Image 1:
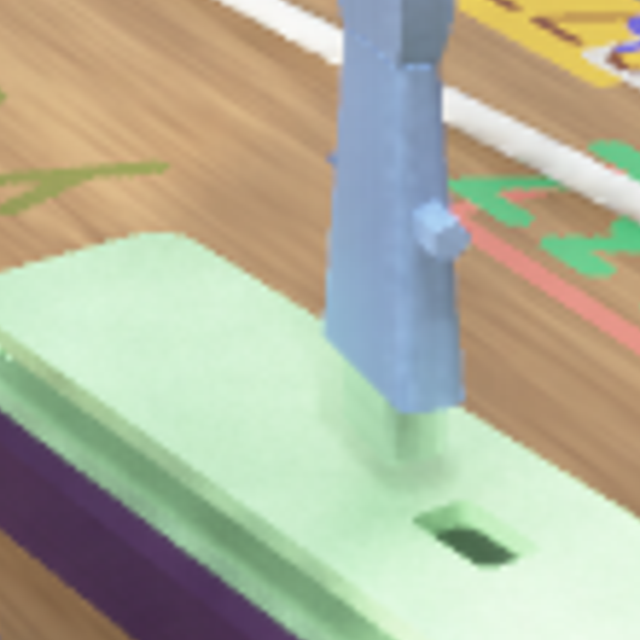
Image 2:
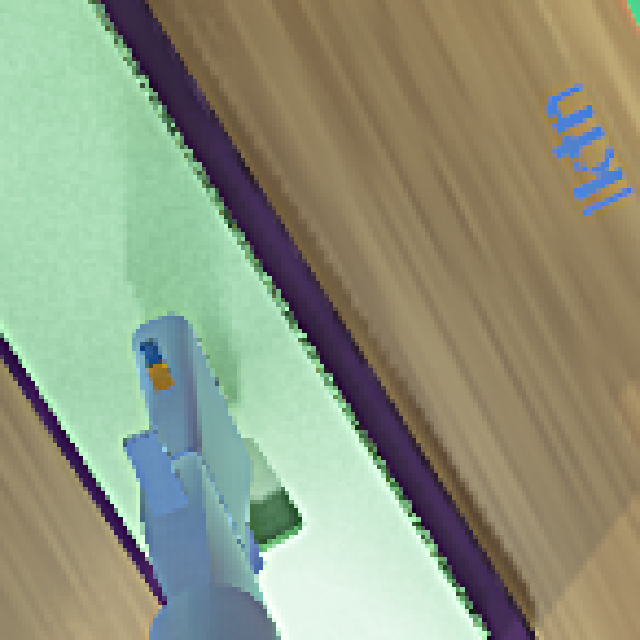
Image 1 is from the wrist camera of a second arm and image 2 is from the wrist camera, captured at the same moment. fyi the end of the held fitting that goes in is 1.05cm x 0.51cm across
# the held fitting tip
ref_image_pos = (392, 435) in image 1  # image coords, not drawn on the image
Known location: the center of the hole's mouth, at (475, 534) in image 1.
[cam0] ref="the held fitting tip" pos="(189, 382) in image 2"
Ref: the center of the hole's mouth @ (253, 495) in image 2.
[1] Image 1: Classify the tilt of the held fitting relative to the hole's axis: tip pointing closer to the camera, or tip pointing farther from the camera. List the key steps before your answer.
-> If it were straight, the held fitting would be seen about 64° from end-on
It's seen about 62° from end-on
Its back end leans 64 - 62 = 2° closer to the camera, so its tip points farther from the camera
So: farther

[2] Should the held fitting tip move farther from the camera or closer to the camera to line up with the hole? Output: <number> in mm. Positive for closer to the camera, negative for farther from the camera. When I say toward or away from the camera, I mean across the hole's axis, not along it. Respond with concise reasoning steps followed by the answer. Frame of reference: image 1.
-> Image 1: tip at (392, 435), hole at (475, 534)
Image 2: tip at (189, 382), hole at (253, 495)
Let g be the gap along the axis, d the offset away from image 1's camera, and s the offset to the right in image 1
s ≈ -6.5 mm
In image 1 it looks 8.3 mm out along the axis: 0.89 g + 0.46 d + 0.01 s = 8.3
In image 2 it looks -11.3 mm out along the axis: 0.33 g - 0.94 d + 0.12 s = -11.3
Solving: g = 3.1 mm, d = 12.3 mm
So: 12.3

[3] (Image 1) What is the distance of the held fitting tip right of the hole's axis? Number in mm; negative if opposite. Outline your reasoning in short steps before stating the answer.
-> Tip at (392, 435), hole at (475, 534)
Gap along the axis ≈ 3.0 mm
Pushed straight in, it lands at (393, 468)
Its miss has a component of 80.4 px left
Scale that way ≈ 12.31 px/mm
Offset = 80.4 / 12.31 = 6.5 mm
So: -6.5

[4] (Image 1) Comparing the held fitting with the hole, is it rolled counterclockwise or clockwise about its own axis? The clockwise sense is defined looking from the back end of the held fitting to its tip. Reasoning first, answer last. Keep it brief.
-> Across its tip, its midline runs from (365, 441) to (419, 430)
Matched to the hole, that would run from (367, 443) to (417, 428)
So it's rolled about 8° clockwise
So: clockwise
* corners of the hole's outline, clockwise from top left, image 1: (406, 518), (467, 498), (547, 550), (484, 571)
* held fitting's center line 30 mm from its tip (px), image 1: (391, 93)
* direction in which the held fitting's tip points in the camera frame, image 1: [0.06, 0.82, 0.57]
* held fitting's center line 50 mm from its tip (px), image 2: (212, 591)
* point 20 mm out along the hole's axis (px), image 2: (261, 568)
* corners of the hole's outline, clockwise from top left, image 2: (197, 463), (249, 432), (309, 527), (257, 556)
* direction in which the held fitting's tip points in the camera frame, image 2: [-0.02, -0.23, 0.97]
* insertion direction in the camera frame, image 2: [0.00, -0.19, 0.98]
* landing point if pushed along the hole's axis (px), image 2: (189, 373)

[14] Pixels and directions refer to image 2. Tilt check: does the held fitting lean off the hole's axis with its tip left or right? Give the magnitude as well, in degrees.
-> left, 1°
